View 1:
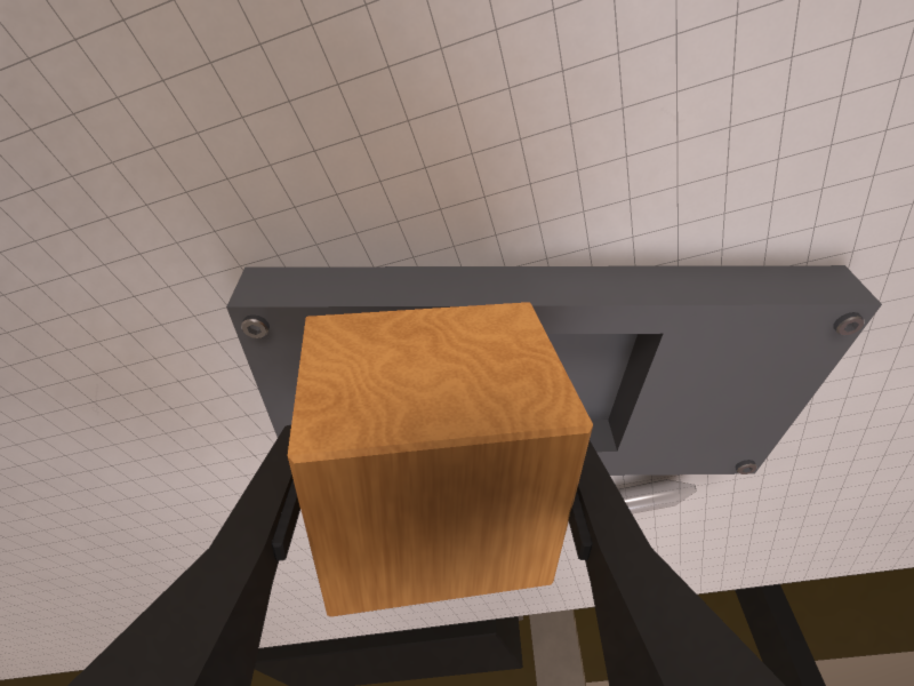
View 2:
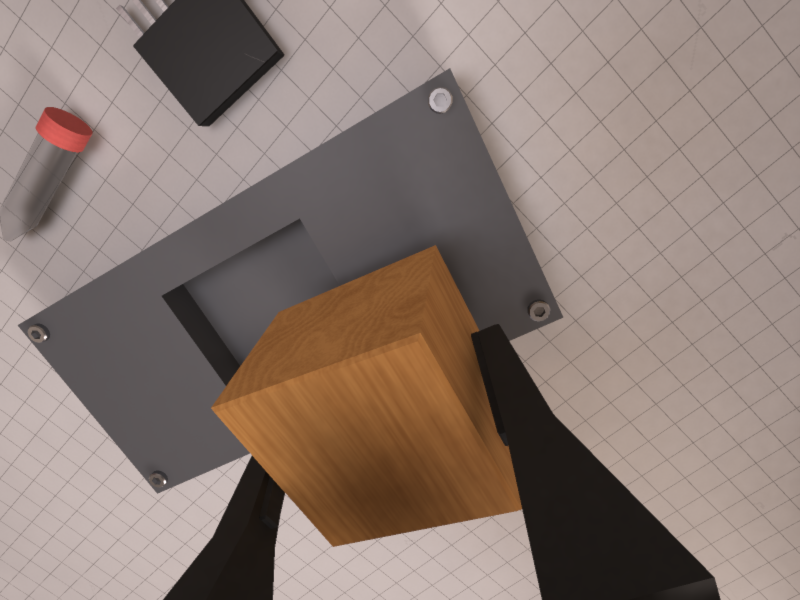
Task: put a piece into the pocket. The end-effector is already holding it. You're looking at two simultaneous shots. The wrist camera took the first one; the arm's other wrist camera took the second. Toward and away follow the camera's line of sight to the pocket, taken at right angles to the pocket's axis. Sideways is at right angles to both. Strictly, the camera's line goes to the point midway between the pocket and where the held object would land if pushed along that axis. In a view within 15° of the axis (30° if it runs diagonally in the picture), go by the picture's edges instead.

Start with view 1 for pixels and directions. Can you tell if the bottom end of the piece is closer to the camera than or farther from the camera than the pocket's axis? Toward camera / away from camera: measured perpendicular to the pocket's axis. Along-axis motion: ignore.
closer
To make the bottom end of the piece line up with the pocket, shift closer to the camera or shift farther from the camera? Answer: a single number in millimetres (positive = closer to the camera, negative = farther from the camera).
-21.2
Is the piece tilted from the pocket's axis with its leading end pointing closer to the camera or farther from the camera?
farther
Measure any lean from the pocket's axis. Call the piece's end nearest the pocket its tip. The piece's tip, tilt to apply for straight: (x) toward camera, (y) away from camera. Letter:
x
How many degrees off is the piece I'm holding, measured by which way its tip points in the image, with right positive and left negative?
-8.8°
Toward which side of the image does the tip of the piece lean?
Left
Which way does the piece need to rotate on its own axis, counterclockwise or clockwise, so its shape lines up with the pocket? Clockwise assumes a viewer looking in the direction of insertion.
counterclockwise
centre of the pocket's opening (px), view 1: x=547, y=400
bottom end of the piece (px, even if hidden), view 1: x=422, y=390
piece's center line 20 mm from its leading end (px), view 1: x=432, y=453
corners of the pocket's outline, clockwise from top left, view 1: x=457, y=334, x=663, y=333, x=617, y=451, x=455, y=453
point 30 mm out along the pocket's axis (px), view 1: x=565, y=497
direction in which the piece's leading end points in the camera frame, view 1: [-0.16, -0.59, 0.79]
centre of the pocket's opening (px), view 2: x=274, y=330
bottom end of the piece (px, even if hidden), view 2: x=395, y=349
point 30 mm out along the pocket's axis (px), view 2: x=233, y=378
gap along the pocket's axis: 11.3 mm
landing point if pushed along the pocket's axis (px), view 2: x=398, y=332
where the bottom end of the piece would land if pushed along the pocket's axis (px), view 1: x=423, y=357
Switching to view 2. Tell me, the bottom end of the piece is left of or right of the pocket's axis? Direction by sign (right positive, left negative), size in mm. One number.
33.6
